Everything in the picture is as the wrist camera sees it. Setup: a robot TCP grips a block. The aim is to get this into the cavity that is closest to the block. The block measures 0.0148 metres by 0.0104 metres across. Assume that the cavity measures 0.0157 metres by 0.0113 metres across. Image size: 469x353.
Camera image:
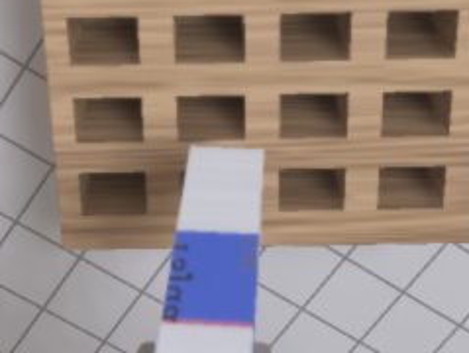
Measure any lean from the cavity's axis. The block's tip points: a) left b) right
b

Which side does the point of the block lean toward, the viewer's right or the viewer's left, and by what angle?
The viewer's right, 5°

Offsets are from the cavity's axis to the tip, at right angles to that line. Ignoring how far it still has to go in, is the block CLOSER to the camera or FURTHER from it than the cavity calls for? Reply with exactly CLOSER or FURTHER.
CLOSER

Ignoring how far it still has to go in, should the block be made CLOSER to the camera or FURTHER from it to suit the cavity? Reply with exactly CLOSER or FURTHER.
FURTHER

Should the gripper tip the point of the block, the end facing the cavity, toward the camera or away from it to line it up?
Away from it

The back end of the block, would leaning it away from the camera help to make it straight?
No

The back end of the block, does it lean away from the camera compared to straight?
Yes

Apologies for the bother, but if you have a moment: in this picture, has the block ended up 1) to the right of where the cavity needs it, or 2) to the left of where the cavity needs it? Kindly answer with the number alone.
1
